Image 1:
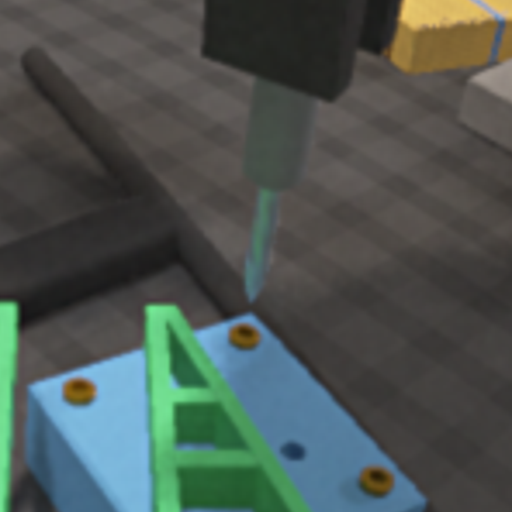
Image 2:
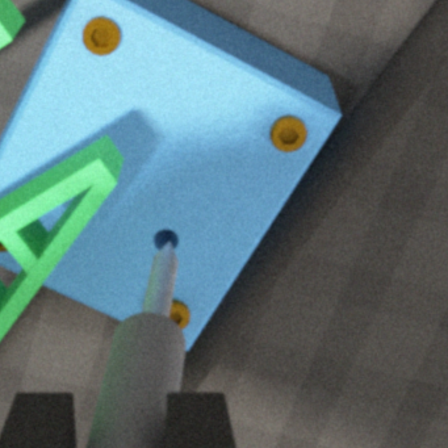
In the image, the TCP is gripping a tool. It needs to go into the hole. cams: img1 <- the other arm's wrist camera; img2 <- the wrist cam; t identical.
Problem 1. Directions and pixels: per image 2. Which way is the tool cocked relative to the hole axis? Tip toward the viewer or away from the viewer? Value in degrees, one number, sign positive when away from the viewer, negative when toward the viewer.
-1

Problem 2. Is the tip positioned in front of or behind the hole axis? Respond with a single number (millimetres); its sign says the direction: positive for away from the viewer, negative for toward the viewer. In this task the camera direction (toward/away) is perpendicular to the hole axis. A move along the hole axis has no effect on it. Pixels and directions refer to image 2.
-11.0

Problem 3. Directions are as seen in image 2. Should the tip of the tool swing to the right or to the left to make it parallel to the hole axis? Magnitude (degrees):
5° left
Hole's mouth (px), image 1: (293, 451)
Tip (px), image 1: (251, 300)
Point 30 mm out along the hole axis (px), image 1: (334, 288)
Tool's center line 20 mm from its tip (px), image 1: (271, 184)
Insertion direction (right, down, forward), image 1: [-0.04, 0.76, 0.65]
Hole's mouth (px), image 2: (166, 240)
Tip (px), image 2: (169, 243)
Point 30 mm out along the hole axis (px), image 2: (162, 351)
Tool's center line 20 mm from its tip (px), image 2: (152, 330)
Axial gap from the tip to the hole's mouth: 22.0 mm
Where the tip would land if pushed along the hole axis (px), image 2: (170, 172)
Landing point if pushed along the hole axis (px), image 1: (228, 416)

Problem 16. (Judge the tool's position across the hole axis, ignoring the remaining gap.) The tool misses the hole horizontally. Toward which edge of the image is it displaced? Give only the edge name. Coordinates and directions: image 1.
left

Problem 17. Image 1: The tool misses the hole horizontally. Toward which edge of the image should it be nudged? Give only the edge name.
right
